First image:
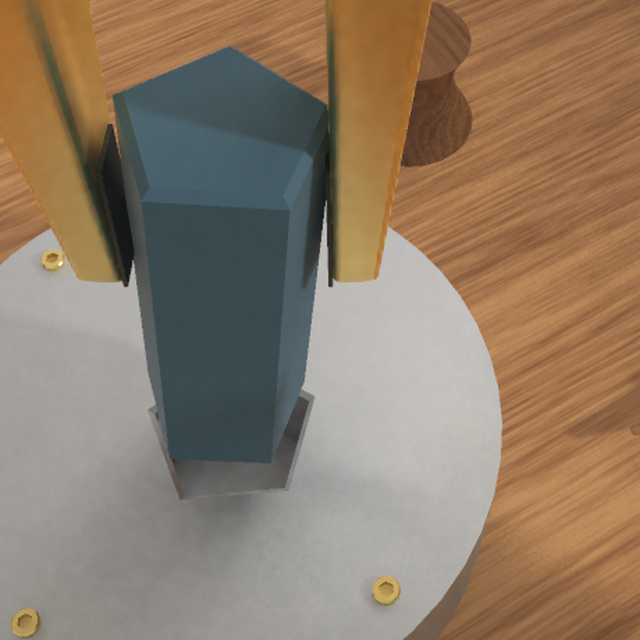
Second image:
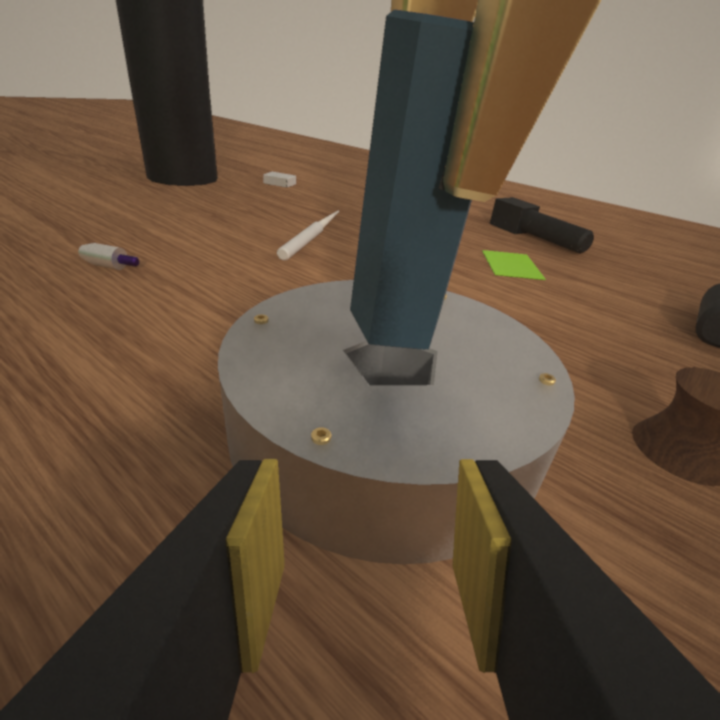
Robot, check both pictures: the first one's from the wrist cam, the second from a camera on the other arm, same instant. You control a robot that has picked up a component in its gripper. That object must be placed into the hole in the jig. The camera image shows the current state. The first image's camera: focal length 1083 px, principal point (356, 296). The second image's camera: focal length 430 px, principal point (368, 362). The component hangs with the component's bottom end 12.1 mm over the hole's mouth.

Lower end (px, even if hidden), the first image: (225, 402)
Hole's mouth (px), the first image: (232, 427)
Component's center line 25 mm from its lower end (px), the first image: (224, 327)
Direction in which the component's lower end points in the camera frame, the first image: [-0.10, 0.55, 0.83]
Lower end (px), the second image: (395, 326)
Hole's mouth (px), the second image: (393, 359)
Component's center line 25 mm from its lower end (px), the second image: (411, 247)
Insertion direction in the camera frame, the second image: [-0.09, 0.82, 0.56]
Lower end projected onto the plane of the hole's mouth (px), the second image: (390, 359)
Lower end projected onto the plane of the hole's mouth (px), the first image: (231, 433)

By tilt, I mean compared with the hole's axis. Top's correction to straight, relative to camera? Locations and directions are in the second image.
5° away from the camera.

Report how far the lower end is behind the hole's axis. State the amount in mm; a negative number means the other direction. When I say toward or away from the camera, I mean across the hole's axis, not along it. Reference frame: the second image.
-0.5

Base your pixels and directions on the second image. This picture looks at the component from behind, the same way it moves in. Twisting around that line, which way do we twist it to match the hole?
Counterclockwise.

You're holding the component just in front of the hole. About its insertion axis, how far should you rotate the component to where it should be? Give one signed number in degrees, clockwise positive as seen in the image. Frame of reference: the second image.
-5°

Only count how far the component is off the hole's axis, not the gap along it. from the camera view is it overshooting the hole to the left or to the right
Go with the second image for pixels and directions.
to the left

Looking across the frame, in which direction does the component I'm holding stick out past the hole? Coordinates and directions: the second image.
To the left.
